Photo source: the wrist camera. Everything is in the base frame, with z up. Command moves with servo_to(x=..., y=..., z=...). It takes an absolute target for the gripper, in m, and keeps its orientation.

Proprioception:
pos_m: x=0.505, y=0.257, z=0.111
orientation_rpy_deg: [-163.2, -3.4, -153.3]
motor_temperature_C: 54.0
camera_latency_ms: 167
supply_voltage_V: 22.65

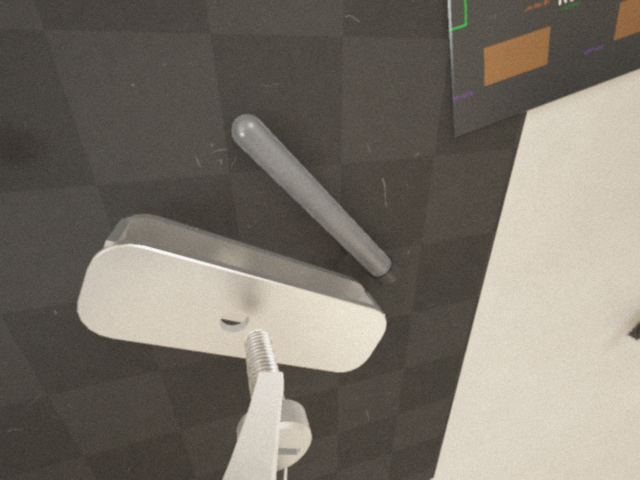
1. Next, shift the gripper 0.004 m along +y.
servo_to(x=0.505, y=0.261, z=0.111)
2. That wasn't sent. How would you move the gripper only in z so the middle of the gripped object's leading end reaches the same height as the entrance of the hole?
servo_to(x=0.505, y=0.257, z=0.100)
